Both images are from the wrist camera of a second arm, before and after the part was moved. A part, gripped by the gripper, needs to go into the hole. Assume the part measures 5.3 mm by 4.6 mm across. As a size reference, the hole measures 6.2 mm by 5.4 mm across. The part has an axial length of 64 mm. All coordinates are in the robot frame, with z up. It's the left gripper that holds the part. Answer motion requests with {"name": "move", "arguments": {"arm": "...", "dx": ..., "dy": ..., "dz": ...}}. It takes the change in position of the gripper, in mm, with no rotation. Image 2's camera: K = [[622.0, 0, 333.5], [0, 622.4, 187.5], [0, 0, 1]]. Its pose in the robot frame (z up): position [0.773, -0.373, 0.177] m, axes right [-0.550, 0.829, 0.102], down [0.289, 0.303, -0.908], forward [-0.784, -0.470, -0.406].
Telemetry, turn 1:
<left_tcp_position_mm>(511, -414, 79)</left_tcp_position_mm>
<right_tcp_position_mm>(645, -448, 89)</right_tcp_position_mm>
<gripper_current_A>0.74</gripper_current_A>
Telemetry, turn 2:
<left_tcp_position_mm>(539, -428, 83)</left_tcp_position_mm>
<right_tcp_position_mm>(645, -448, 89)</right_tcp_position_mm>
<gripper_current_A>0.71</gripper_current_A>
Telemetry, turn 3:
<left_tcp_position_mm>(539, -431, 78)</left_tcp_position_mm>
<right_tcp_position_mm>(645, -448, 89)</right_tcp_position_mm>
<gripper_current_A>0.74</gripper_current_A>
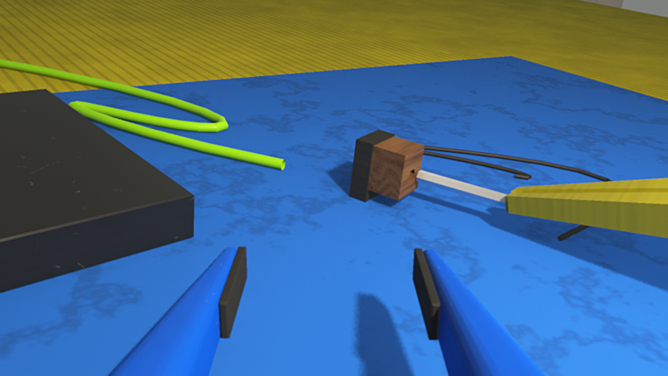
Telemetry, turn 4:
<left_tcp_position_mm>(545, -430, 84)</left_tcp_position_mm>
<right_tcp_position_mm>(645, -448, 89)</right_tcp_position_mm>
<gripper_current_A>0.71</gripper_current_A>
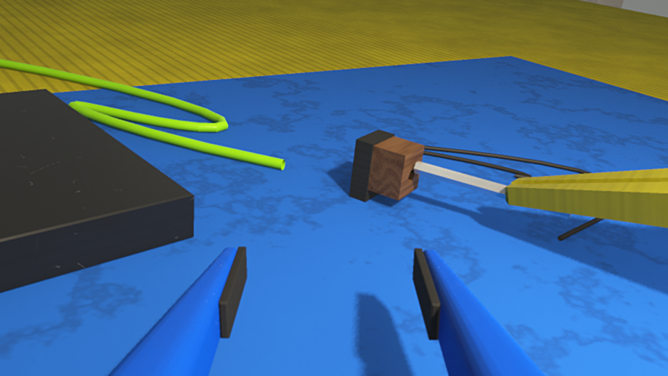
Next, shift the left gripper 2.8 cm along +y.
{"name": "move", "arguments": {"arm": "left", "dx": 0, "dy": 28, "dz": 0}}
